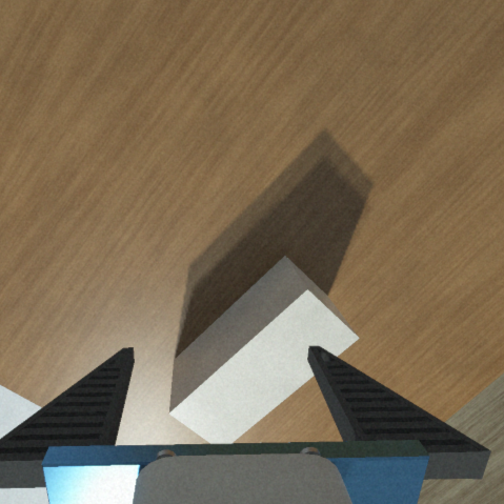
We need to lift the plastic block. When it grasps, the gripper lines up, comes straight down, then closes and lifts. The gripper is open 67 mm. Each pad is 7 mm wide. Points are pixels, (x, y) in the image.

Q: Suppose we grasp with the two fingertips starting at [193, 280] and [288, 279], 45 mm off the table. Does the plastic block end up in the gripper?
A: No
